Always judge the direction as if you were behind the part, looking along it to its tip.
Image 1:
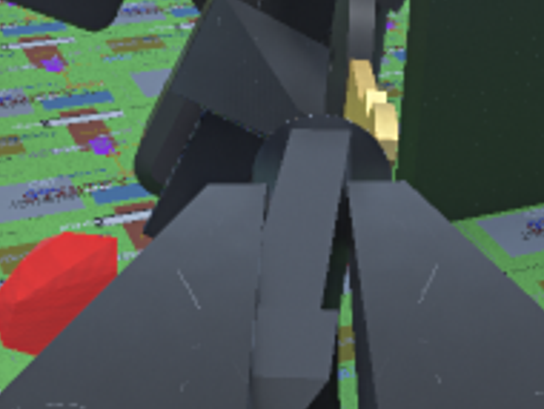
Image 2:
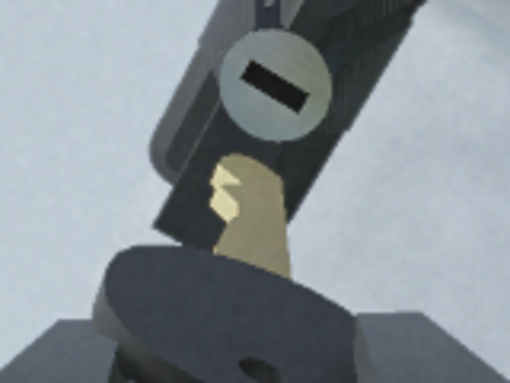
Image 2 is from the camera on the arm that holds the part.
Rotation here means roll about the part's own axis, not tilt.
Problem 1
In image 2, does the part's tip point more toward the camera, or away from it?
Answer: Away
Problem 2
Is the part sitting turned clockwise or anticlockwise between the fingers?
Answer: Clockwise
